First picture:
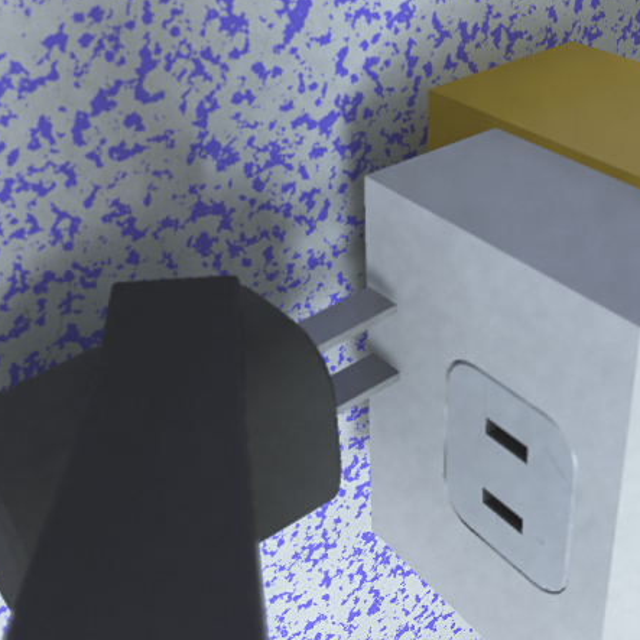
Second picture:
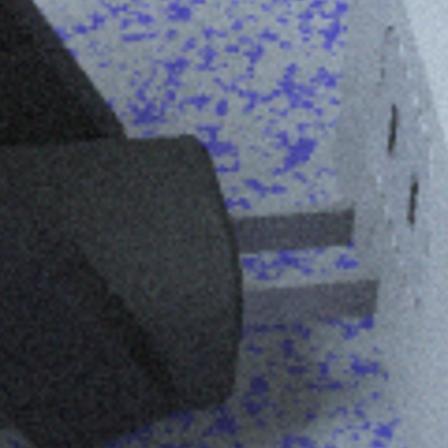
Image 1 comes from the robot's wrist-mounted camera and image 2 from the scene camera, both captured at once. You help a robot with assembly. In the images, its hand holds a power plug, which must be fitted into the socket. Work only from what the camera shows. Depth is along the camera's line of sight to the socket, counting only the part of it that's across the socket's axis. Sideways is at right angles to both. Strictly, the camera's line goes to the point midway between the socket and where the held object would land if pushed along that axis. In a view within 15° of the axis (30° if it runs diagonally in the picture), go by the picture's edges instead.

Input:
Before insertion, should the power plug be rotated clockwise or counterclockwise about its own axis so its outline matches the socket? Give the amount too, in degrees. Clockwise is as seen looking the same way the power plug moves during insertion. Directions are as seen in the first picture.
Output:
1 deg counterclockwise

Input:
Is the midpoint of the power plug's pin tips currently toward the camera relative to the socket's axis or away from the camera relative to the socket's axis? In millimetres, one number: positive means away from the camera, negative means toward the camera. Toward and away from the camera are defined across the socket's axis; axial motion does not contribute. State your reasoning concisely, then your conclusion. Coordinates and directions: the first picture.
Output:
The first picture: tip at (386, 332), socket at (504, 476)
The second picture: tip at (364, 257), socket at (402, 165)
Let g be the gap along the axis, d the offset away from the first picture's camera, and s the offset downward in the first picture
s ≈ -25.2 mm
In the first picture it looks 4.0 mm out along the axis: 0.84 g + 0.54 d + 0.05 s = 4.0
In the second picture it looks 11.2 mm across the axis (down is positive): 1.0 d - 0.09 s = 11.2
Solving: g = 0.5 mm, d = 8.9 mm
Answer: 8.9
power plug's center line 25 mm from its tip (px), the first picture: (250, 405)
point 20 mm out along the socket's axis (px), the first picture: (389, 538)
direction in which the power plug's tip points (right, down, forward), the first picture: [0.84, -0.37, 0.39]
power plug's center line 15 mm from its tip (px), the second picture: (246, 267)
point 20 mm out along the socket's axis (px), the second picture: (234, 175)
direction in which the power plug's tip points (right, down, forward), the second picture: [0.94, -0.06, 0.32]
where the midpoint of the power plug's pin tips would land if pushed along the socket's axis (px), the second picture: (369, 257)
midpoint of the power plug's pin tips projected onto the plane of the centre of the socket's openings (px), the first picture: (389, 331)

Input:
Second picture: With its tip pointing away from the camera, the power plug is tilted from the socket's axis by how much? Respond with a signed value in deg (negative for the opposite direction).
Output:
4

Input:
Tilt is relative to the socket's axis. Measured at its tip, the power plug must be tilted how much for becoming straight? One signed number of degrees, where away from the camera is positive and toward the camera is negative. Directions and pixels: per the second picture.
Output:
-4°
